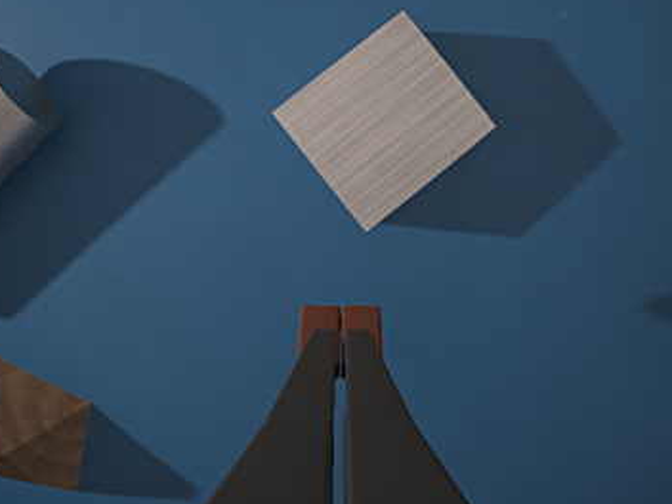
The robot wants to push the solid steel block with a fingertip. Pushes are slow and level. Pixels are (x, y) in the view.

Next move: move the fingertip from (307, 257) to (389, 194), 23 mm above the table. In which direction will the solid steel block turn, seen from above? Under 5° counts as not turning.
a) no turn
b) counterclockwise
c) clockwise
b

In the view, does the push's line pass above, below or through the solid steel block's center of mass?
Below it

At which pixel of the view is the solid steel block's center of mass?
(382, 122)
